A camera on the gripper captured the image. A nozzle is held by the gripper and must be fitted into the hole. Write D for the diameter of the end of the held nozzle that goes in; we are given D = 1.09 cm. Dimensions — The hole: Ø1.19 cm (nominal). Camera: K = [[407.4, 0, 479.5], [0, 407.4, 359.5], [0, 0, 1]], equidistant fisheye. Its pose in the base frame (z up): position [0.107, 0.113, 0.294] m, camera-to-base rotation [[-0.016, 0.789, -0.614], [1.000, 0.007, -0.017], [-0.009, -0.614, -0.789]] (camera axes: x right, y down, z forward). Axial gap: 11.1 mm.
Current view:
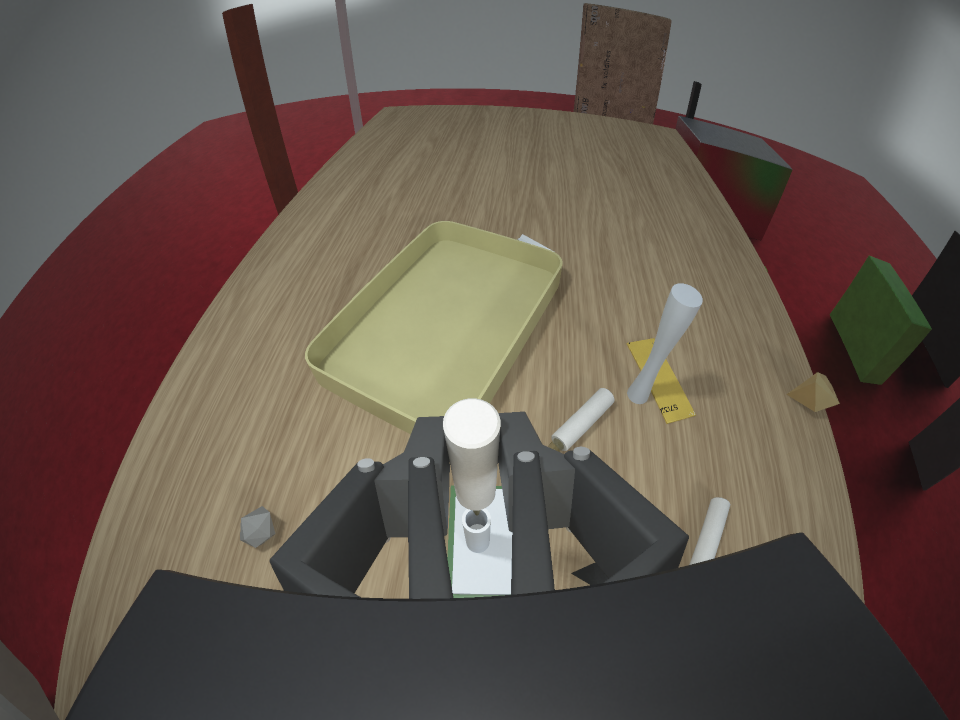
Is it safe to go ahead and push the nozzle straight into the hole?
Yes. It's lined up and straight, so slide it straight in.
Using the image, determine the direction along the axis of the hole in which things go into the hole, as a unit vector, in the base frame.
[0.00, 0.00, -1.00]
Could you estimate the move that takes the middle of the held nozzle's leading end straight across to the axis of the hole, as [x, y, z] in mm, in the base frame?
[0.0, -0.5, 0.0]
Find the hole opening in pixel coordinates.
(476, 519)
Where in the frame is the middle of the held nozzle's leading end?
(477, 513)
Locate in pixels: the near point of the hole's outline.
(477, 529)
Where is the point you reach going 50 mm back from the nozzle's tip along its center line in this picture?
(474, 478)
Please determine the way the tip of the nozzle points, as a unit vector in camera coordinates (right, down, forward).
[0.01, 0.61, 0.79]
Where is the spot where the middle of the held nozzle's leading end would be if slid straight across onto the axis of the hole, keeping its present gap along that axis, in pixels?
(476, 513)
